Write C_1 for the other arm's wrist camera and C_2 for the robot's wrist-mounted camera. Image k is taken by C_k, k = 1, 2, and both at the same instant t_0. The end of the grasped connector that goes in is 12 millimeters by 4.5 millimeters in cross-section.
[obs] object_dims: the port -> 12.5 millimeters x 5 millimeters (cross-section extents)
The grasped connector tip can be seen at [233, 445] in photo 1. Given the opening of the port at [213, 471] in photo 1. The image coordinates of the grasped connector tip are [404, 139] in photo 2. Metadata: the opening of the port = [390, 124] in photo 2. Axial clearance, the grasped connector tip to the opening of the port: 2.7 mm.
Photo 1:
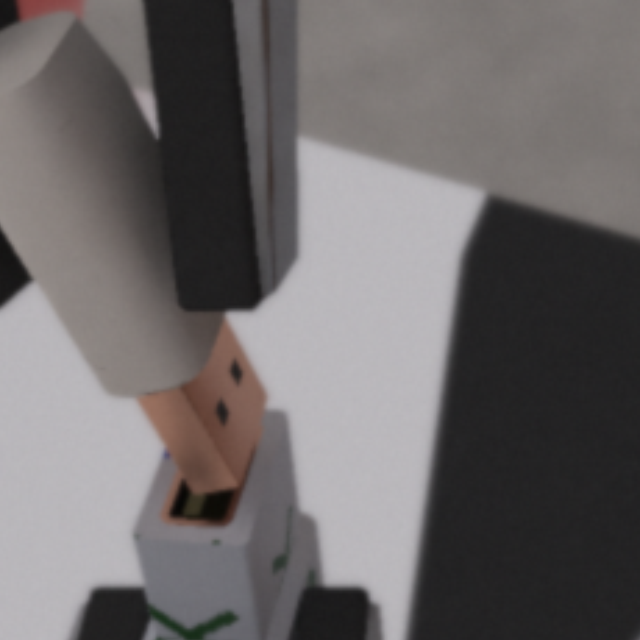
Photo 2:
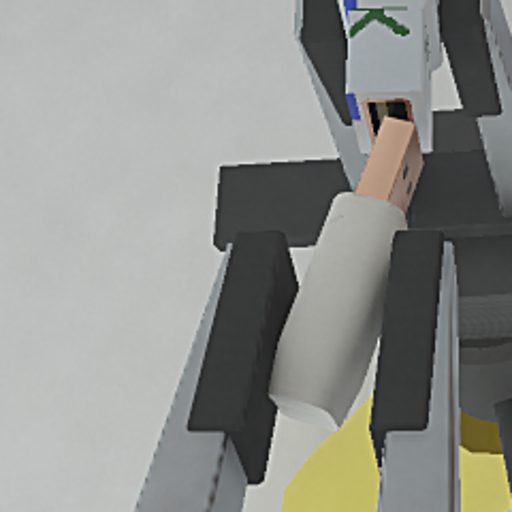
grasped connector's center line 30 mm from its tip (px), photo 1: [66, 154]
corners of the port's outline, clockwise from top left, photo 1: [202, 423], [256, 426], [224, 522], [166, 518]
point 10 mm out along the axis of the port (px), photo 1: [197, 383]
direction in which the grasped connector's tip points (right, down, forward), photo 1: [0.30, 0.73, 0.62]
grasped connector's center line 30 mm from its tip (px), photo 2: [327, 348]
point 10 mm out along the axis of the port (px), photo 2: [389, 190]
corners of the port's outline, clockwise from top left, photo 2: [366, 101], [405, 101], [412, 144], [377, 145]
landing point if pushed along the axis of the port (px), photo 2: [405, 121]
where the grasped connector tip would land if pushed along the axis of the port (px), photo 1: [237, 468]
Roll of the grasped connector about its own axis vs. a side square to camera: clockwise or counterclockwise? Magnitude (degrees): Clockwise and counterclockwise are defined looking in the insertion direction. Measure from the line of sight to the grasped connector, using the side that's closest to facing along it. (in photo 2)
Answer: counterclockwise, 14.1°
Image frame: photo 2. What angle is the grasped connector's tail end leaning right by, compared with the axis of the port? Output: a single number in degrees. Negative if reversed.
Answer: -17.4
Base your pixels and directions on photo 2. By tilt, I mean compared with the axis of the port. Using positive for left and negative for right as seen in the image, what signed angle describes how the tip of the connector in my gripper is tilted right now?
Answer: -17.4°
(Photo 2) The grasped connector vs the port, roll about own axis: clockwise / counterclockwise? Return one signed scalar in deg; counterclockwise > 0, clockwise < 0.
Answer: +0.3
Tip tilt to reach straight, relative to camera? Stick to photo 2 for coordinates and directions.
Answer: 2.3° away from the camera.
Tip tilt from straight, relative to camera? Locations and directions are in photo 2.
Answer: 2.3° toward the camera.
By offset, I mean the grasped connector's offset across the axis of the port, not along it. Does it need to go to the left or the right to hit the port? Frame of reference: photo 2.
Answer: left
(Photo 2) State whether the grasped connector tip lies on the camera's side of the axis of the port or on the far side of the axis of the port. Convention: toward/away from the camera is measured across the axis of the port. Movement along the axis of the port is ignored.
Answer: camera's side
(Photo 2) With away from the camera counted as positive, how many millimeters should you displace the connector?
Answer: 0.8 mm
